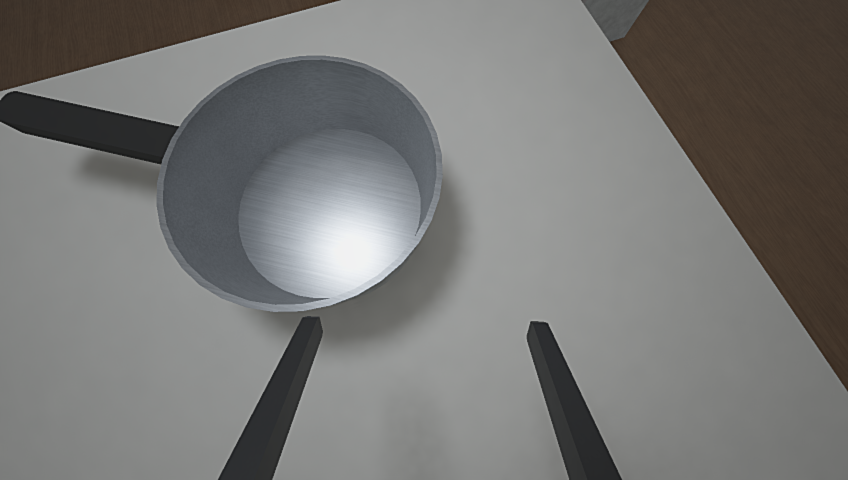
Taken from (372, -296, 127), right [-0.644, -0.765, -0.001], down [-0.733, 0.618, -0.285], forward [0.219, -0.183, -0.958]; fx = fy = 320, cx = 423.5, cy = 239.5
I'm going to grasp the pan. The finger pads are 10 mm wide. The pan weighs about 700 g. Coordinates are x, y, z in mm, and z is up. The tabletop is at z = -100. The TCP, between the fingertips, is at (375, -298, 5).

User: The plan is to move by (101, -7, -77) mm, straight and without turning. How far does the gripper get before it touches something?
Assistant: About 80 mm
